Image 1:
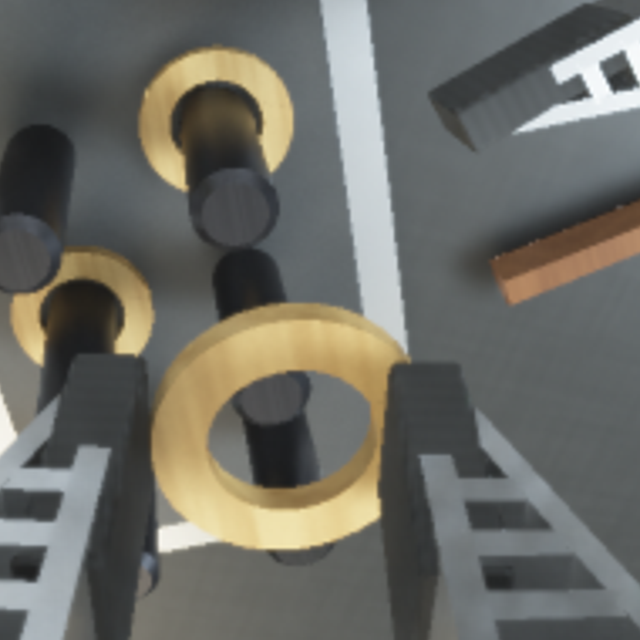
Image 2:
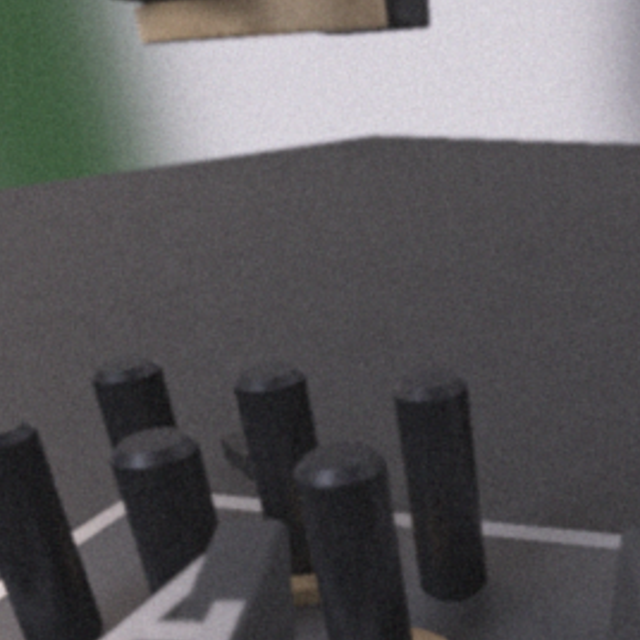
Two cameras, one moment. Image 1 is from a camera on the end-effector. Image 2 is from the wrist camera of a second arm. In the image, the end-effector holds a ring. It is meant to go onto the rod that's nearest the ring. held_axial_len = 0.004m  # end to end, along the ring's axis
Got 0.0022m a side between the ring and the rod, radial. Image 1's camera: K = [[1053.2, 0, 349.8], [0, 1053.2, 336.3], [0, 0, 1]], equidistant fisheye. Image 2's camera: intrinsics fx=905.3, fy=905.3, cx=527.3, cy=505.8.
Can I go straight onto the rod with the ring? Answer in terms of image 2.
Yes. It's lined up and straight, so guide it straight on.
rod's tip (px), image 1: [235, 214]
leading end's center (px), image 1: [287, 422]
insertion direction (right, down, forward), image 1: [-0.18, -0.51, 0.84]
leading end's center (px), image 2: [267, 35]
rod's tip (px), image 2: [338, 455]
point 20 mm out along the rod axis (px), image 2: [318, 341]
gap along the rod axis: 63.3 mm
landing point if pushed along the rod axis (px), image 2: [342, 457]
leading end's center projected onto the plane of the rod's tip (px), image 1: [238, 207]

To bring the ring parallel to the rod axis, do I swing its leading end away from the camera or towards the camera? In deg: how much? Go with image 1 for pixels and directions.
0 degrees
